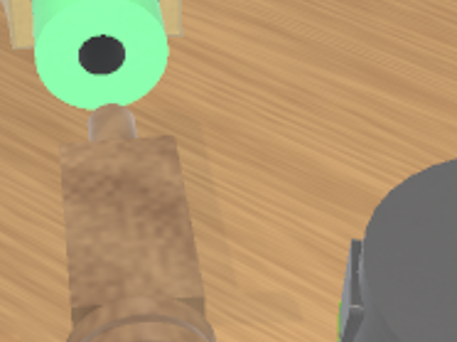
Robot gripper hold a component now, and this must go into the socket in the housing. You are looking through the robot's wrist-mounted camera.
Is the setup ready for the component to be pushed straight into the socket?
Yes. It's lined up and straight, so slide it straight in.
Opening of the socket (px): (101, 55)
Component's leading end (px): (111, 121)
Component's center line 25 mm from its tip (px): (136, 318)
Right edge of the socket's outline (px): (125, 52)
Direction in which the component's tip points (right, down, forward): [-0.09, -0.62, 0.78]
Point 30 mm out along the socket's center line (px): (130, 265)
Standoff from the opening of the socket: 10.9 mm
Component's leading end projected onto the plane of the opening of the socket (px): (101, 55)
